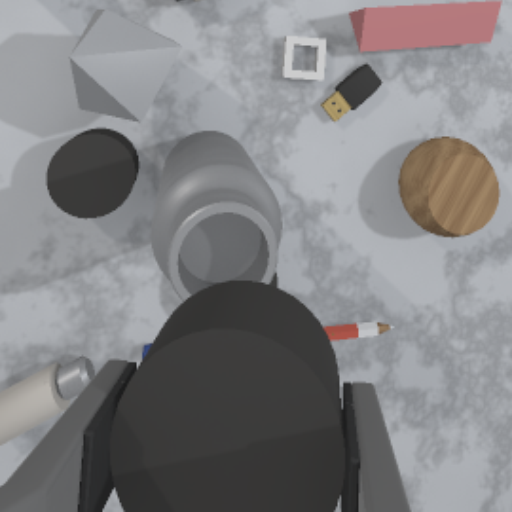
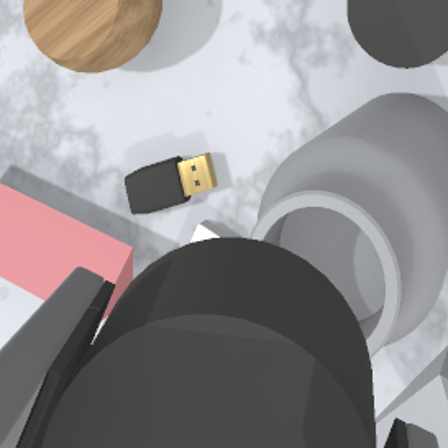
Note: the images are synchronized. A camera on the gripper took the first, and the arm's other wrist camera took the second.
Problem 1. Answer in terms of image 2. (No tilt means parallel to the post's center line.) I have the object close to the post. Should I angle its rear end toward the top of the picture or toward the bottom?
Top
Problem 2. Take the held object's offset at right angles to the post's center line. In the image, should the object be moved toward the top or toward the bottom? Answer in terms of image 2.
Bottom
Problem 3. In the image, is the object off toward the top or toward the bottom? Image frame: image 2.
Top
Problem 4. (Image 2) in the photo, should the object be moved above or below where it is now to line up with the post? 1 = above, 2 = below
2
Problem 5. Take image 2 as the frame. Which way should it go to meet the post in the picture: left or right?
Left
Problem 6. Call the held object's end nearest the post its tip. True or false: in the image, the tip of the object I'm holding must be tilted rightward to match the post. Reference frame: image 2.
True
